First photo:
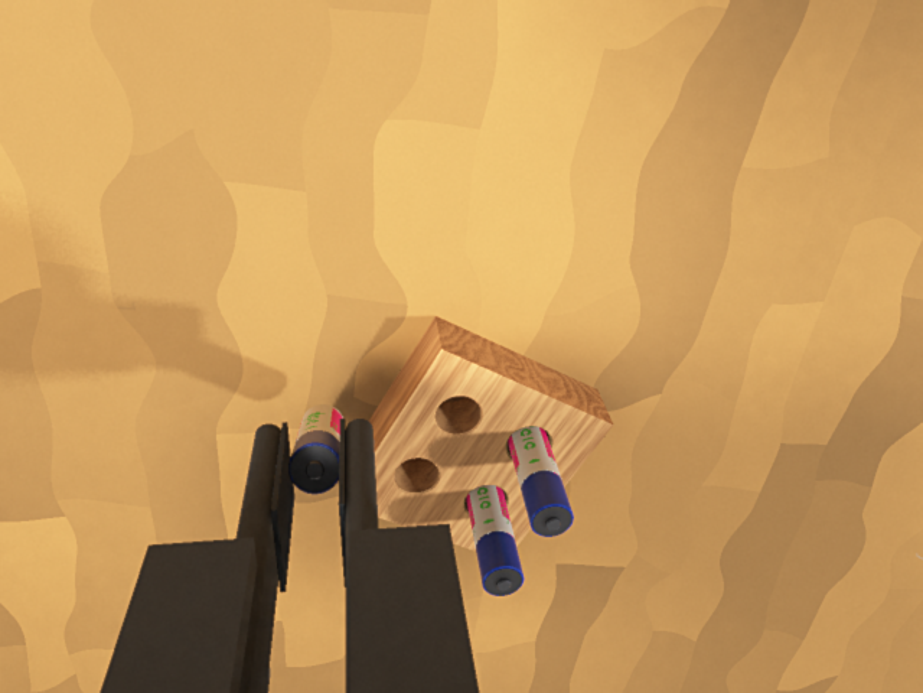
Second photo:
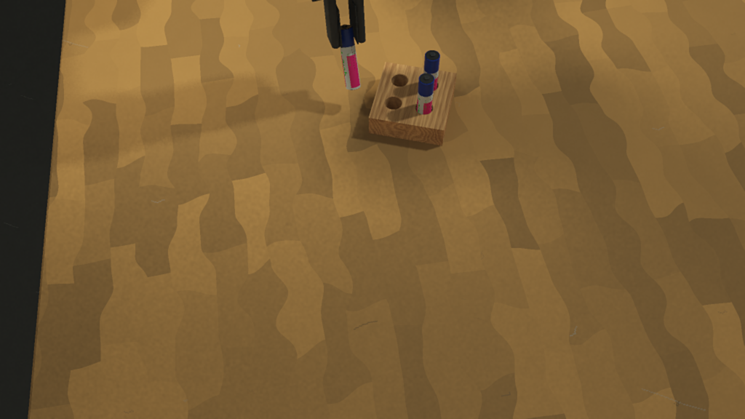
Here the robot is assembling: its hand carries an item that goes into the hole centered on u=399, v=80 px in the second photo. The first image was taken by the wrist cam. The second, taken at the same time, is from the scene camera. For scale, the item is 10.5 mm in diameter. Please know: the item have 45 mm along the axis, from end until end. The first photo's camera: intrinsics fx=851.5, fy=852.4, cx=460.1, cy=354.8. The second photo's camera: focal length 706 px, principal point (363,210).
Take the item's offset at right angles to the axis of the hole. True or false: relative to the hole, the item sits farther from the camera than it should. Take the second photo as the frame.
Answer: False

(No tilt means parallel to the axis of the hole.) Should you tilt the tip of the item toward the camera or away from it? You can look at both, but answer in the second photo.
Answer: away

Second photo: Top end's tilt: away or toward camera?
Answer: away

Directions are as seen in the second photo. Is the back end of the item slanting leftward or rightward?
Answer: It slants leftward.

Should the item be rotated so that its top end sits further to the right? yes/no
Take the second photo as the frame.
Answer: yes

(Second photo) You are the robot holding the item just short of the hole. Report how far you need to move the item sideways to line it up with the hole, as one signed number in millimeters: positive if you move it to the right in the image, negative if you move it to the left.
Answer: +33 mm

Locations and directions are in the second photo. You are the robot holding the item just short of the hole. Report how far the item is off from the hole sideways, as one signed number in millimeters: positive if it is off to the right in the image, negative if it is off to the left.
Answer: -33 mm
